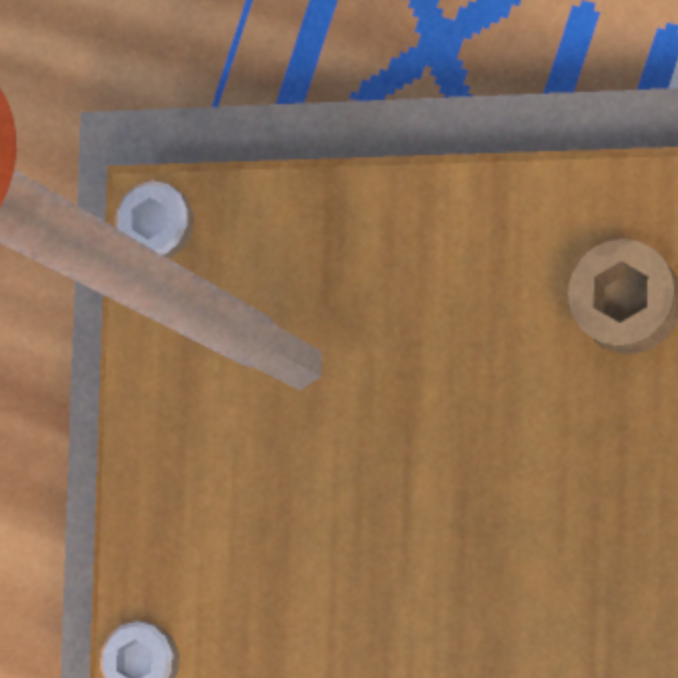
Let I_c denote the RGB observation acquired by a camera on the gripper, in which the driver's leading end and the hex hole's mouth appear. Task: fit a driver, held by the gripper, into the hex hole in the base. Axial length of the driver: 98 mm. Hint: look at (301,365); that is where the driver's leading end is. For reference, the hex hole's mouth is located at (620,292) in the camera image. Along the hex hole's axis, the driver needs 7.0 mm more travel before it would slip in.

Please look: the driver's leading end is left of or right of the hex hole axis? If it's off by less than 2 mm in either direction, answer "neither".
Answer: Left
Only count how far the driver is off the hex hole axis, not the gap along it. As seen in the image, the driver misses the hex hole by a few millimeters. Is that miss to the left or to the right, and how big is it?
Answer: To the left, 24.6 mm
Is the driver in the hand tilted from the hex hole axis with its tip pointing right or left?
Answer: Right
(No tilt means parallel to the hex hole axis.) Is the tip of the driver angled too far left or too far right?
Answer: Too far right
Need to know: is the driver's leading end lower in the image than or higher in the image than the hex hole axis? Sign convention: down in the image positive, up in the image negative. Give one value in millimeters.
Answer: 6.1
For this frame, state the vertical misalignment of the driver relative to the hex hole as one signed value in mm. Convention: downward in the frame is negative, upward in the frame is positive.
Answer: -6.1 mm
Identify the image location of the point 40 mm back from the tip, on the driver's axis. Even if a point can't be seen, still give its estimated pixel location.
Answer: (63,236)
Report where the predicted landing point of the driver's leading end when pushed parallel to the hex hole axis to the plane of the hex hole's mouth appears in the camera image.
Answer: (328,376)
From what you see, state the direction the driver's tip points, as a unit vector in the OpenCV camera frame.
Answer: [0.29, 0.11, 0.95]
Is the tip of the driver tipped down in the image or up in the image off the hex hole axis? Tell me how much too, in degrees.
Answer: Down, 4°
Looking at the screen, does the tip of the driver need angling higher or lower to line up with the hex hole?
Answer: Higher
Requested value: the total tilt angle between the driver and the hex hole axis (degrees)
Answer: 5°
